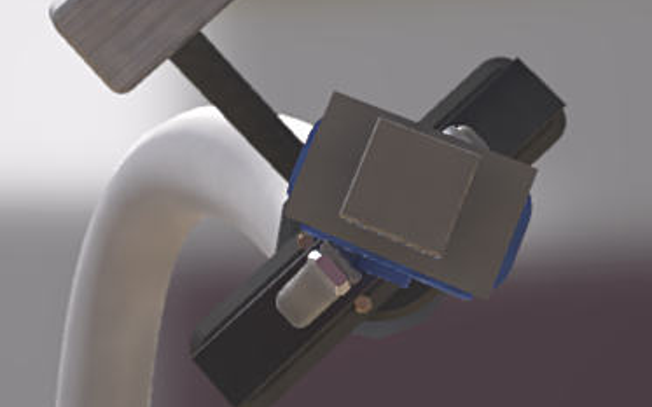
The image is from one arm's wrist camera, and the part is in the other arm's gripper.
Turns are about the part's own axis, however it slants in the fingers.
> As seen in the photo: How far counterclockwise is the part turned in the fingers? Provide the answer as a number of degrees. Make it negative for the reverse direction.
24.7
